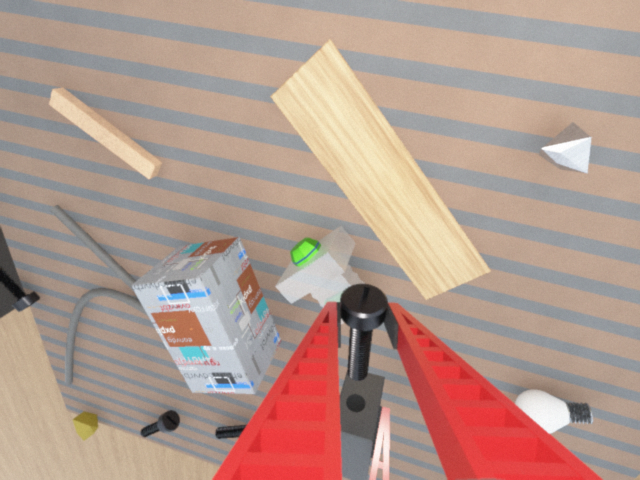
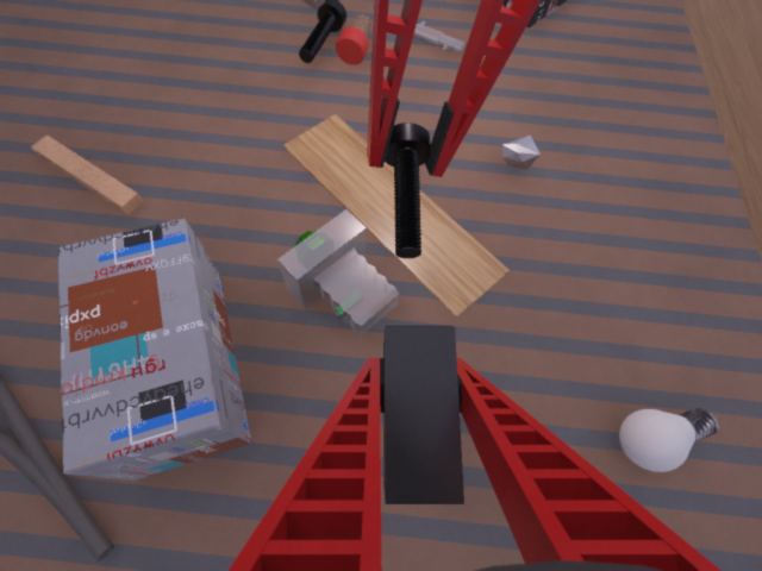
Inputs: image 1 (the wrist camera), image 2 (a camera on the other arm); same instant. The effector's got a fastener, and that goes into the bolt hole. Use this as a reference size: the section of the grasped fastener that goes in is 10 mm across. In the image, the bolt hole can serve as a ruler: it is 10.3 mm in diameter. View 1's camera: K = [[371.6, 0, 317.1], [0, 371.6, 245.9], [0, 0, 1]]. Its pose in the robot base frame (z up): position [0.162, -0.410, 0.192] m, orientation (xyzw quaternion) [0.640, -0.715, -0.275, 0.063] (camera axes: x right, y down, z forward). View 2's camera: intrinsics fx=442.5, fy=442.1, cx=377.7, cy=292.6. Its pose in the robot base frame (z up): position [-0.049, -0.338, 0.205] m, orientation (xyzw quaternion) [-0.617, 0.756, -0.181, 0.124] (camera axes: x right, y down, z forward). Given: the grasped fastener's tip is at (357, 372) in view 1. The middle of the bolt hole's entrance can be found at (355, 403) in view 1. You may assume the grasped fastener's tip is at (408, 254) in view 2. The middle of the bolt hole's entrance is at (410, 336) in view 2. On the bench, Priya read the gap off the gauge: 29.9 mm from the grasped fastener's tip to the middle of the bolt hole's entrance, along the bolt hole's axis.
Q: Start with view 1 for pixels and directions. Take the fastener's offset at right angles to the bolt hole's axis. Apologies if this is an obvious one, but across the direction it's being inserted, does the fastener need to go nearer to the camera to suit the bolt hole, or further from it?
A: further
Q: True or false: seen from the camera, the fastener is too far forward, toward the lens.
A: True
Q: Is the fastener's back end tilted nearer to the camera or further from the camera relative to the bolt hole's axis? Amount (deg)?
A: Nearer, 0.1°
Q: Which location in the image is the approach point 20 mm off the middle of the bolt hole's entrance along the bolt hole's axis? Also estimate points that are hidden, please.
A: (357, 381)
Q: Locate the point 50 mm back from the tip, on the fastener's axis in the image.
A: (364, 298)
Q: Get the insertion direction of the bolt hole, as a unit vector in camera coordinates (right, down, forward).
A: [0.01, 0.80, 0.61]
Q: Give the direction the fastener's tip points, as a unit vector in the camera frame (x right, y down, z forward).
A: [0.01, 0.80, 0.61]
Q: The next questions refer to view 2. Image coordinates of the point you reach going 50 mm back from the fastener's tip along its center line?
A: (405, 137)
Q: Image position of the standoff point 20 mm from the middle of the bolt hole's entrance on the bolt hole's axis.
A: (409, 281)
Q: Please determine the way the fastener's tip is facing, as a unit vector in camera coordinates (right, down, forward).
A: [0.00, 0.95, -0.30]
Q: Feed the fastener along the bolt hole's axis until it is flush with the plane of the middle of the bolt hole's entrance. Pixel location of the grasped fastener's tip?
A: (410, 335)
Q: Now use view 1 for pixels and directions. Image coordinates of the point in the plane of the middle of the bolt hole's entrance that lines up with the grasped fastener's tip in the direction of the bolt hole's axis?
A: (354, 406)
